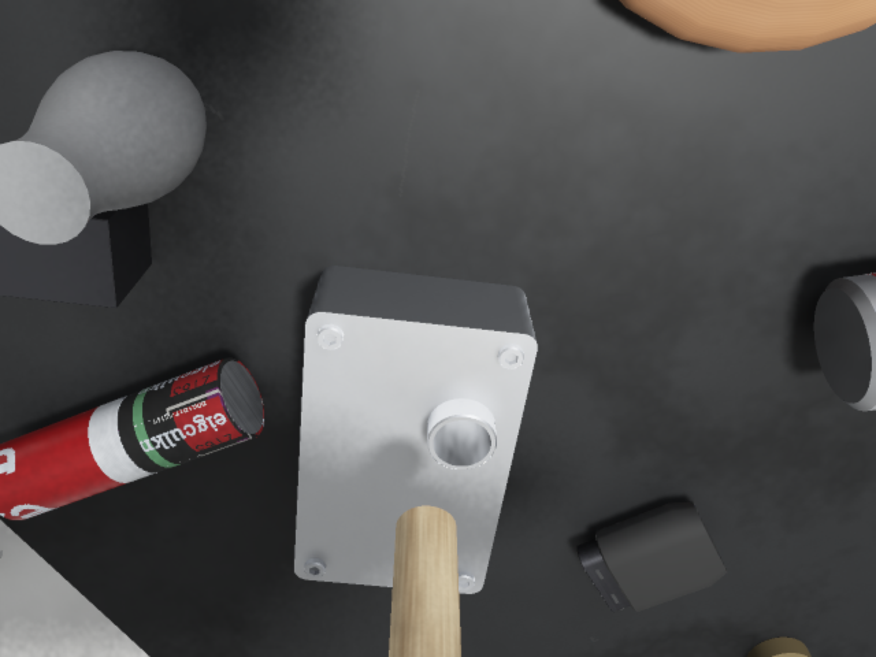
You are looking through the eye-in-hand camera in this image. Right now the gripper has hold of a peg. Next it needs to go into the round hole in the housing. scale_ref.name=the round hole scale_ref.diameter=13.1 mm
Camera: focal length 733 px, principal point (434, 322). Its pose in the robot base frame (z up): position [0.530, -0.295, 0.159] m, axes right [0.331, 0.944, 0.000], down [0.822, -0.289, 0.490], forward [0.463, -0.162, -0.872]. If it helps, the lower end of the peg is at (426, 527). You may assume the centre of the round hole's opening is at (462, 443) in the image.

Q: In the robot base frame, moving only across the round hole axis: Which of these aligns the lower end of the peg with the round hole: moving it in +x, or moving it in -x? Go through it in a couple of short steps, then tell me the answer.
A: Move right ≈ 8.0 mm, along [0.31, 0.95, 0.00]
Move away from the camera ≈ -3.5 mm, along [0.95, -0.31, 0.00]
x: 8.0 × 0.31 + -3.5 × 0.95 = -0.8 mm
Answer: -x
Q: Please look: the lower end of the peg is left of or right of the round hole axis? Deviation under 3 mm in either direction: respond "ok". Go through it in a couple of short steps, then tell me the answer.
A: Tip at (426, 527), round hole at (462, 443)
Gap along the axis ≈ 21.9 mm
Pushed straight in, it lands at (427, 456)
Its miss has a component of 35.4 px left
Scale that way ≈ 4.44 px/mm
Offset = 35.4 / 4.44 = 8.0 mm
Answer: left
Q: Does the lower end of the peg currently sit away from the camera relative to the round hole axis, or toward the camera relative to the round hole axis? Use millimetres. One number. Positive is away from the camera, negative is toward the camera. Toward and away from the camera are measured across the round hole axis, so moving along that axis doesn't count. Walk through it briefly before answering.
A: Tip at (426, 527), round hole at (462, 443)
Gap along the axis ≈ 21.9 mm
Pushed straight in, it lands at (427, 456)
Its miss has a component of 12.3 px away from the camera
Scale that way ≈ 3.49 px/mm
Offset = 12.3 / 3.49 = 3.5 mm
Answer: 3.5
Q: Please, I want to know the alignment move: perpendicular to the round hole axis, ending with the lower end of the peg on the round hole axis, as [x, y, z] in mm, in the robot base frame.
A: [-0.9, 8.7, 0.0]
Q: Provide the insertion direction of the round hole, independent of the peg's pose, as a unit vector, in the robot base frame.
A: [0.00, 0.00, -1.00]
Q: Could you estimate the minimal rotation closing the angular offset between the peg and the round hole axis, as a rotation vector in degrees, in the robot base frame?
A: [0, -1, 0]
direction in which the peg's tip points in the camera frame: [0.00, -0.51, 0.86]
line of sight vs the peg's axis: 47 degrees
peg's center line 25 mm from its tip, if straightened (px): (424, 635)
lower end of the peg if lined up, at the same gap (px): (465, 514)
